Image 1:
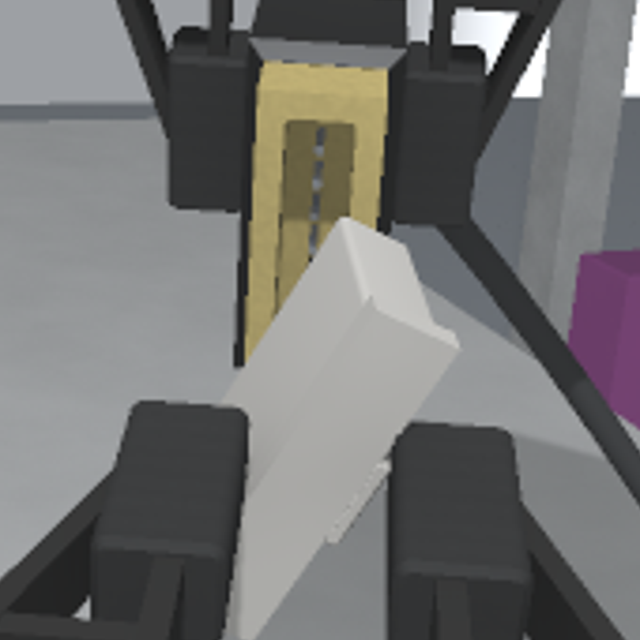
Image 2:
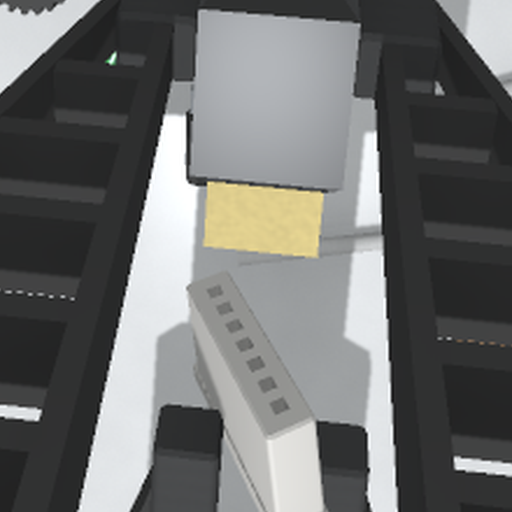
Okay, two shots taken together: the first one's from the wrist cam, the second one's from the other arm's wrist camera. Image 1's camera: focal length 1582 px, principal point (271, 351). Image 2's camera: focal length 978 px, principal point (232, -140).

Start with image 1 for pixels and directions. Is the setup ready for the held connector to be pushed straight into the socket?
No. Tilt the held connector's rear end 9° left, pivoting on its leading end. Twist it 27° counterclockwise, as seen from its rear end. Move the held connector 0.9 mm right and 1.9 mm away from the camera. Then guide it straight in.
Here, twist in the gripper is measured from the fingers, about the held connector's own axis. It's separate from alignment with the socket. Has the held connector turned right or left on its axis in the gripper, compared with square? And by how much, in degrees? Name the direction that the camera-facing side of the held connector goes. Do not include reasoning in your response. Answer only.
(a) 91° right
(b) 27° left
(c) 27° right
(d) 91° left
c
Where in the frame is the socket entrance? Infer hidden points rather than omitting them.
(311, 257)
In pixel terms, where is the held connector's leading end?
(286, 364)
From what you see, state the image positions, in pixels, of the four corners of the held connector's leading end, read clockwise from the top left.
(341, 212), (409, 245), (238, 501), (172, 474)
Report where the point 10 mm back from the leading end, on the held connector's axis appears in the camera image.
(301, 442)
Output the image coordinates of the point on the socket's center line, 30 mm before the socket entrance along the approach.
(290, 446)
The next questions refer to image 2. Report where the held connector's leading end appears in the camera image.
(244, 344)
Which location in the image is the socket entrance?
(267, 159)
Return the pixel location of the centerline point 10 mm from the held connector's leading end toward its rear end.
(253, 414)
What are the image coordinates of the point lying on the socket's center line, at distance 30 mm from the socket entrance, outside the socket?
(249, 386)
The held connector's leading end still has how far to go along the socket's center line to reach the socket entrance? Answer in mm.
22.3 mm
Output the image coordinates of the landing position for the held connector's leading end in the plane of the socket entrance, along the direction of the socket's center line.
(258, 170)
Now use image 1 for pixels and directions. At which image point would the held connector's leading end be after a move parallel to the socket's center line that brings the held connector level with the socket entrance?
(302, 235)
